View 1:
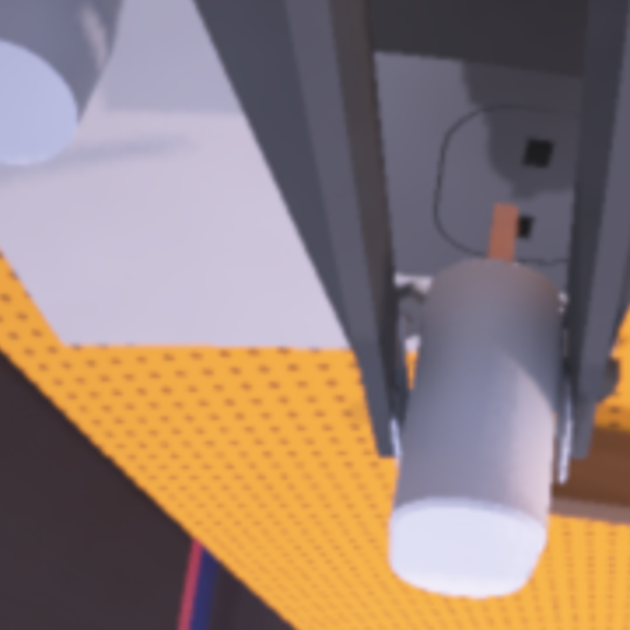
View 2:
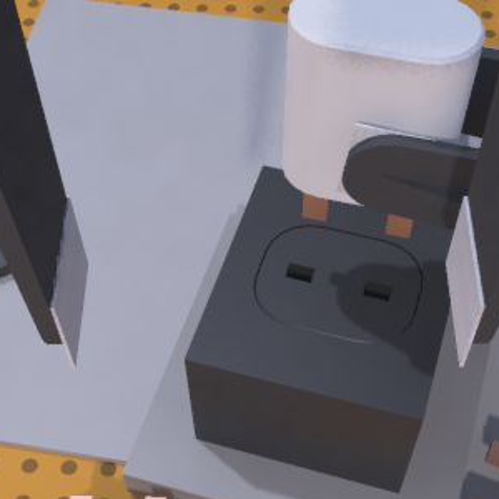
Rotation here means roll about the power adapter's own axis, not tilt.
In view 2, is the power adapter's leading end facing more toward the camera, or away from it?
away
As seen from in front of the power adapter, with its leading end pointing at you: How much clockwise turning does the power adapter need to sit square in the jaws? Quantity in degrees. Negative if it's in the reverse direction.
5.5
